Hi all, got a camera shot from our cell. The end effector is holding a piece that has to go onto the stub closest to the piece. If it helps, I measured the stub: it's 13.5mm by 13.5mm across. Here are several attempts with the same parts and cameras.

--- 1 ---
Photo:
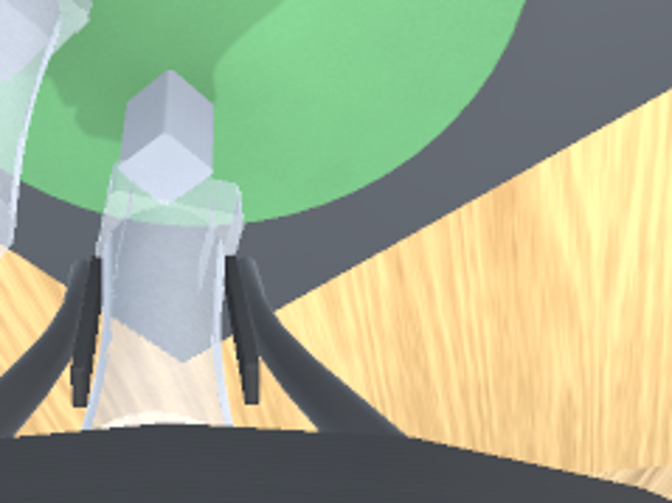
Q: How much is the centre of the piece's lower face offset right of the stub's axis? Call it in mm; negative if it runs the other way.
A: 0.7
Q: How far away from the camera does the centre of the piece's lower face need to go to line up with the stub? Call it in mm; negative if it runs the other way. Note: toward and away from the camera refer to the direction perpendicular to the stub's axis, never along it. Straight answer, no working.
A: 4.3
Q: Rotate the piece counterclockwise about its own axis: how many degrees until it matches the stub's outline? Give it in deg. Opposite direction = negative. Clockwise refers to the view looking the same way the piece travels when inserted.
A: -33
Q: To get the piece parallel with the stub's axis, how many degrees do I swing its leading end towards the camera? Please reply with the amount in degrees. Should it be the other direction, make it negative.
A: 18
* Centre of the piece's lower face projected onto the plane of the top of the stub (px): [170, 153]

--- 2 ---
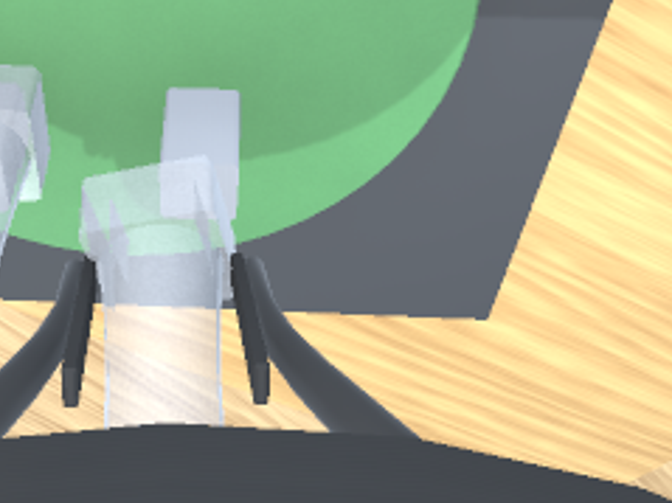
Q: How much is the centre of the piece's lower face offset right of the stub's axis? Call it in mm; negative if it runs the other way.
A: -6.3
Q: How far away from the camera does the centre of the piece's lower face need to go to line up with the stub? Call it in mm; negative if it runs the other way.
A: -0.6
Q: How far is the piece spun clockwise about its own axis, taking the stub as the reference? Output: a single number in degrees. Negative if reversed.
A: -14
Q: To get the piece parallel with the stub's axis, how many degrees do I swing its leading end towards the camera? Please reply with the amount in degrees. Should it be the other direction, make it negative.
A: 0
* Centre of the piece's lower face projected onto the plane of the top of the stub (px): [162, 192]

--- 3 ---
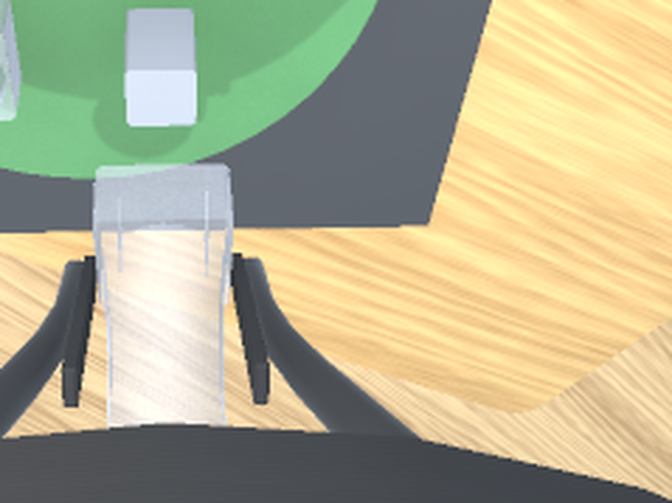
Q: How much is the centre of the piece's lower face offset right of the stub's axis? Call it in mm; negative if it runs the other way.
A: 0.0
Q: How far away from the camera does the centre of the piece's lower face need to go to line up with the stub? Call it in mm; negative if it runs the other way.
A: 0.0
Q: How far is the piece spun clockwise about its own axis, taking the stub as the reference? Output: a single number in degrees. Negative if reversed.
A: 0
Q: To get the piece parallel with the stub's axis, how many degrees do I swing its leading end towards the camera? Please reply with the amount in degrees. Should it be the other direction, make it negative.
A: 0
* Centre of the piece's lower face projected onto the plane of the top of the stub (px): [161, 98]
